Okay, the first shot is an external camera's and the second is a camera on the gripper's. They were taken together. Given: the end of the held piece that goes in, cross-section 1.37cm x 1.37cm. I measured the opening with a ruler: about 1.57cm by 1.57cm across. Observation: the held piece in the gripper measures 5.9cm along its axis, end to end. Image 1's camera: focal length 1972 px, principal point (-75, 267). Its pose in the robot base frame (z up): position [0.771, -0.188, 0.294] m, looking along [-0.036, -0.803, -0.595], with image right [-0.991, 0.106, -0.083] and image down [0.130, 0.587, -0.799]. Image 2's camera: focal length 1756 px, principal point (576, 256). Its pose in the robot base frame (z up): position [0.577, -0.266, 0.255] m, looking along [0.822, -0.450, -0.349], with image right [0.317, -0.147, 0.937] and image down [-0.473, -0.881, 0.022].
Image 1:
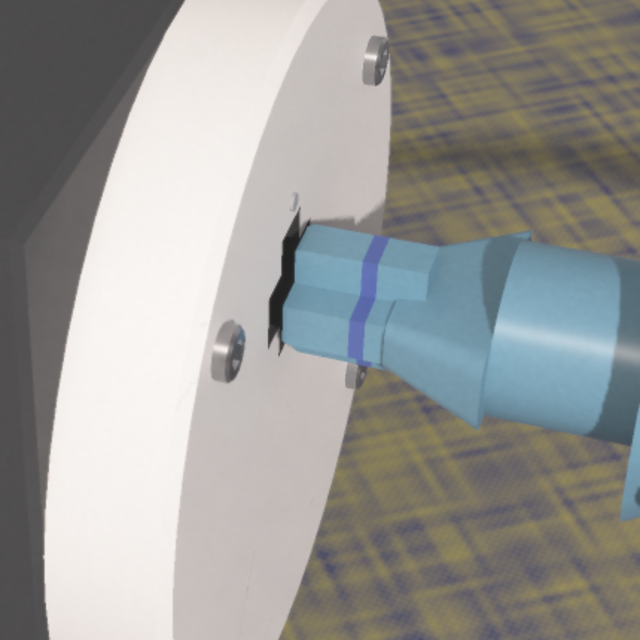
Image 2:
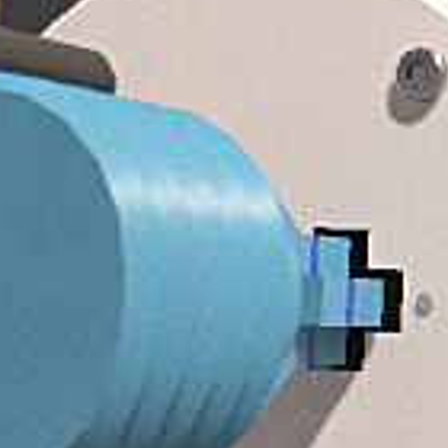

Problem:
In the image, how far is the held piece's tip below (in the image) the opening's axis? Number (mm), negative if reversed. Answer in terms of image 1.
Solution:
0

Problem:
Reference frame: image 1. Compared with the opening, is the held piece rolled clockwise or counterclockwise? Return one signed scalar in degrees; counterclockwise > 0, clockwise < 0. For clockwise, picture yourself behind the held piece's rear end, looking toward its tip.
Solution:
0
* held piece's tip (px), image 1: (299, 287)
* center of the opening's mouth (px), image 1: (289, 282)
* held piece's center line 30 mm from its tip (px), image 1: (586, 343)
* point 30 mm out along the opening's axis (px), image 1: (575, 338)
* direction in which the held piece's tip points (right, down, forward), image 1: [-0.91, -0.19, 0.38]
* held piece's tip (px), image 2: (328, 301)
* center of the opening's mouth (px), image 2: (338, 299)
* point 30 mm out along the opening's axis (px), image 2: (186, 293)
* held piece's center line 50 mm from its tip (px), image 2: (38, 291)
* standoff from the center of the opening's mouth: 1 mm
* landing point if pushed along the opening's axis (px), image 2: (333, 301)
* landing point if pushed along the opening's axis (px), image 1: (289, 285)
